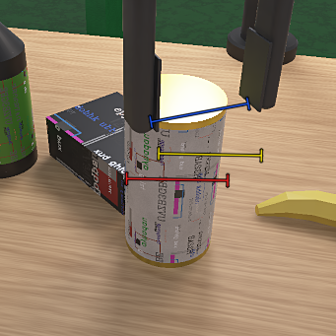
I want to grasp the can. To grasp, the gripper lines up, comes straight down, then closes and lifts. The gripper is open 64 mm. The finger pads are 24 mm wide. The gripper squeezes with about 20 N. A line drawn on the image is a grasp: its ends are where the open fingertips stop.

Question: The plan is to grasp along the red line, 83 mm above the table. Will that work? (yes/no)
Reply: no
